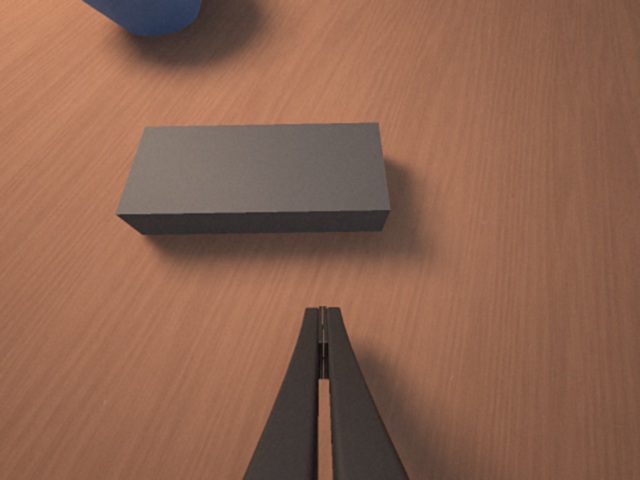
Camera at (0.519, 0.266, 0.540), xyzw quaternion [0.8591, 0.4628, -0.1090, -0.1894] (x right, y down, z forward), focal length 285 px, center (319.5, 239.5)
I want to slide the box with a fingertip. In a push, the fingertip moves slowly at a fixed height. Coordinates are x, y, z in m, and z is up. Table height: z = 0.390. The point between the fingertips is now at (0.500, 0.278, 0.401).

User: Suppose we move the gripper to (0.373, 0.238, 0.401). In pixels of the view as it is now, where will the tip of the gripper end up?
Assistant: (151, 178)

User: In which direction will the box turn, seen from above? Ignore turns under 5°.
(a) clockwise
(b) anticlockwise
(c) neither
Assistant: a

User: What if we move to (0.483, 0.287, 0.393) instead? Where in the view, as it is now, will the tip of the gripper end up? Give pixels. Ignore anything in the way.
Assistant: (319, 287)

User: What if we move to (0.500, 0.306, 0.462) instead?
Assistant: (398, 235)

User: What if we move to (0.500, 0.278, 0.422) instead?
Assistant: (322, 312)
